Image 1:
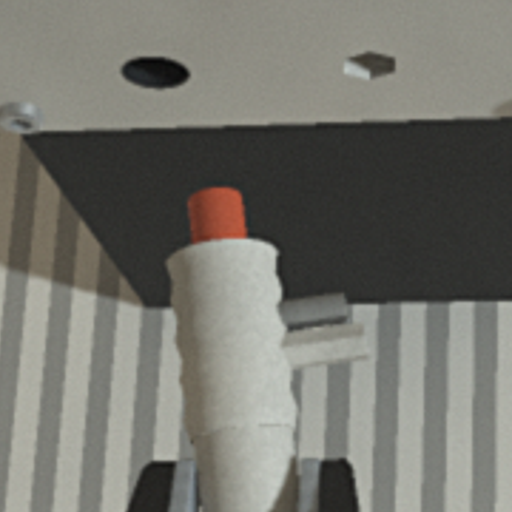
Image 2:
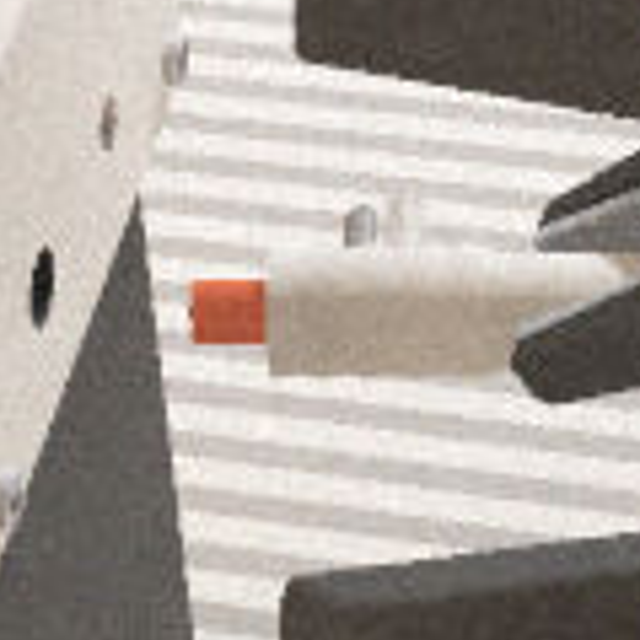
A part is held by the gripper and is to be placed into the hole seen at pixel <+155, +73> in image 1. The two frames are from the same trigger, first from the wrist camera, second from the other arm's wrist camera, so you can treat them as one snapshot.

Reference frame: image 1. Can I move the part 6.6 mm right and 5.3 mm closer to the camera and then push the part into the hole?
No. That move goes the wrong way. Tilt the part's tail end 7° left, pivoting on its leading end. Shift the part 6.6 mm left and 5.3 mm closer to the camera. Then push it straight in.
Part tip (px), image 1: [214, 198]
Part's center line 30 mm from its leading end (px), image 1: [247, 470]
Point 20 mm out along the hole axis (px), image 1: [150, 253]
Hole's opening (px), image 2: [42, 287]
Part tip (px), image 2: [193, 311]
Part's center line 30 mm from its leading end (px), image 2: [533, 311]
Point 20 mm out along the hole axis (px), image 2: [268, 308]
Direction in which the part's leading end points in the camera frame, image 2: [-1.00, 0.01, 0.08]
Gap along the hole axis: 11.6 mm
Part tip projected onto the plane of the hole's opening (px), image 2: [67, 300]
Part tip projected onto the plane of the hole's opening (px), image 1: [216, 99]
